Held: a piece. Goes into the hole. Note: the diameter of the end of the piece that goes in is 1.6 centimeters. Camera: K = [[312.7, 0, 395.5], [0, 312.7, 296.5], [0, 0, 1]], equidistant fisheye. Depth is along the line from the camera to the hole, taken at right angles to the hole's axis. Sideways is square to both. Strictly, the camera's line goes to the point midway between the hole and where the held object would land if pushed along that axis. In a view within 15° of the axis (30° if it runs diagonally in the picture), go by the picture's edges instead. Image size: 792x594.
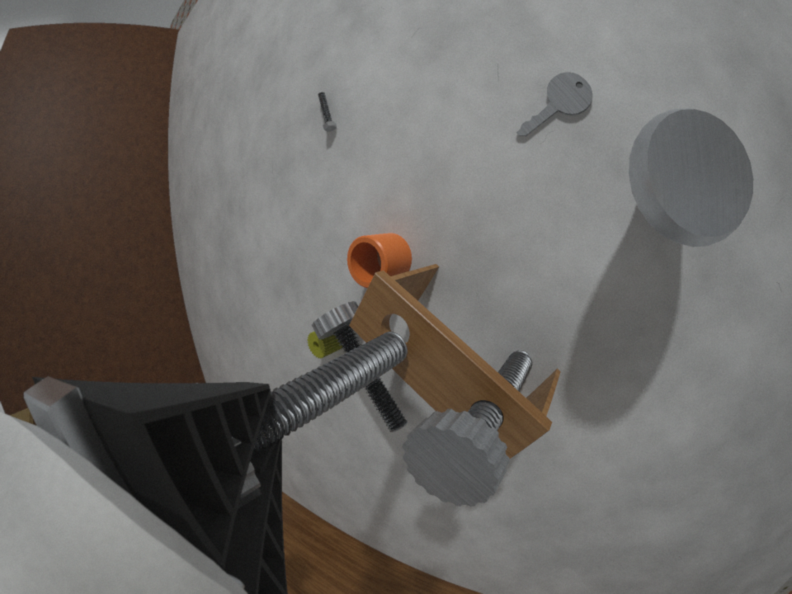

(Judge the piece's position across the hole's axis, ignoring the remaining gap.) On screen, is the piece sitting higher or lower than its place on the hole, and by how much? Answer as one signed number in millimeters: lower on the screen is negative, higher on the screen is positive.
-6.6 mm
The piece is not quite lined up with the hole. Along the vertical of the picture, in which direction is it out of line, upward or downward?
Downward
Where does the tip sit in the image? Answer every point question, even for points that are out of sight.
(394, 346)
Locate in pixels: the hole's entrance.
(394, 330)
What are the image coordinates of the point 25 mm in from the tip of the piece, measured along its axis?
(359, 367)
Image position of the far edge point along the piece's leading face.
(384, 352)
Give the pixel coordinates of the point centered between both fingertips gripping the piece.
(264, 413)
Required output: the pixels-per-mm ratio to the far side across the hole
1.6
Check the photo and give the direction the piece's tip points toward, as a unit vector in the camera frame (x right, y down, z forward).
[0.57, -0.22, 0.79]
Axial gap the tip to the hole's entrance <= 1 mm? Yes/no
no
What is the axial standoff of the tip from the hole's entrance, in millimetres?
3.9 mm
